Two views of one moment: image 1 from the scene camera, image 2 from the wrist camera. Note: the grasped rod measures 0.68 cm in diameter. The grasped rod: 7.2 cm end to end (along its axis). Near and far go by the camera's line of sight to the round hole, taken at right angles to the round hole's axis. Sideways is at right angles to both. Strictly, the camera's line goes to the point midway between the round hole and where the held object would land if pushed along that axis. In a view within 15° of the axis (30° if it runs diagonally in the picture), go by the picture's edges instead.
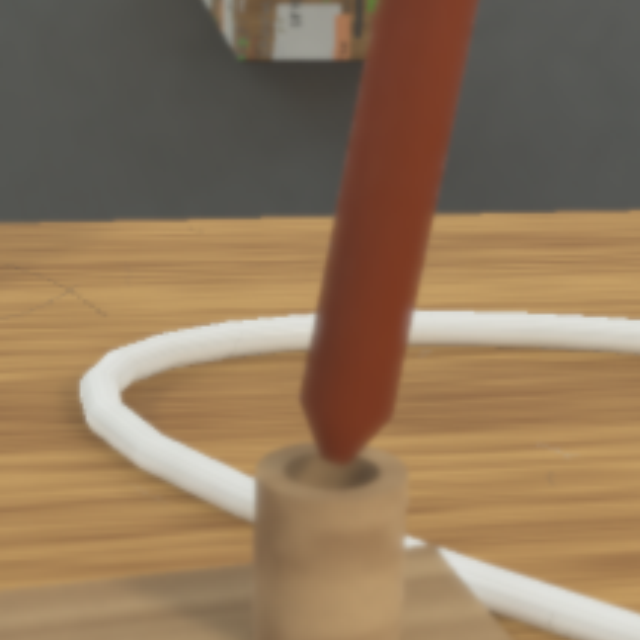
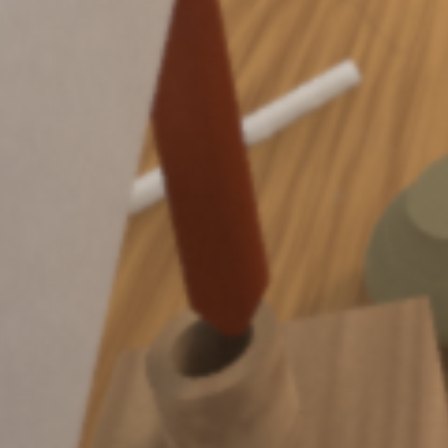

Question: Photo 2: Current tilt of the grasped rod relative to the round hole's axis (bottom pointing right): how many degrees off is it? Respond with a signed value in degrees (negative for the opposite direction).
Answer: -3
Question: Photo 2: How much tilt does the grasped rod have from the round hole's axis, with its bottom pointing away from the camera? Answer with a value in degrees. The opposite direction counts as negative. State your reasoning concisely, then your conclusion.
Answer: Bottom at [237, 327]
20 mm back along its center line: [199, 133]
If it were straight, that would be at [190, 157]
The difference has a component of 21.7 px away from the camera
At about 7.39 px/mm, that's 21.7 / 7.39 = 2.9 mm
Its rear end leans asin(2.9 / 20) = 8° that way, so its bottom points toward the camera
So: -8
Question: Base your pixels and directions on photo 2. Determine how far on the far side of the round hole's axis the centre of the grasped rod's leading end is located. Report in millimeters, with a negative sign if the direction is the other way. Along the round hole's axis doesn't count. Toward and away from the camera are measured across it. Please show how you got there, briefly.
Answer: Photo 2: bottom at [237, 327], round hole at [212, 343]
Photo 1: bottom at [335, 458], round hole at [332, 470]
Let g be the gap along the axis, d the offset away from photo 2's camera, and s the offset to the right in photo 2
s ≈ 2.2 mm
In photo 2 it looks 0.4 mm out along the axis: 0.7 g + 0.72 d - 0.01 s = 0.4
In photo 1 it looks 0.2 mm across the axis (right is positive): 0.78 d + 0.63 s = 0.2
Solving: g = 2.2 mm, d = -1.5 mm
So: -1.5
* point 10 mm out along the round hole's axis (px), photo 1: [337, 343]
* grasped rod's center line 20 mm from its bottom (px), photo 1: [388, 195]
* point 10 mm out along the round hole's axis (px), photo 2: [189, 263]
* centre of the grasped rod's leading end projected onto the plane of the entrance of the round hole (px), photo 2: [241, 343]
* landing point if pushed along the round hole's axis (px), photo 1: [334, 485]
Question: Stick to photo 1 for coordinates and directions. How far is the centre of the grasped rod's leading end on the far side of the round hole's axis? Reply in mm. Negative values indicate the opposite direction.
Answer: -2.7
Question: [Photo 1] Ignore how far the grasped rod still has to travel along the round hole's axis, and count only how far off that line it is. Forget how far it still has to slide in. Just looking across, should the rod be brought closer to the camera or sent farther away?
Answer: farther away
